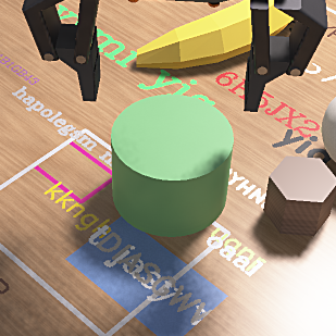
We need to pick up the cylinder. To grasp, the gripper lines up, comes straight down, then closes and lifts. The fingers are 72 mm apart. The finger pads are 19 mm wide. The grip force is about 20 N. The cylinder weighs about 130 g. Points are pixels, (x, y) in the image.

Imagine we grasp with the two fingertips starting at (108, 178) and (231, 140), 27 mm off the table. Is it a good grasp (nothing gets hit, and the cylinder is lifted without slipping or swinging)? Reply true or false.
true
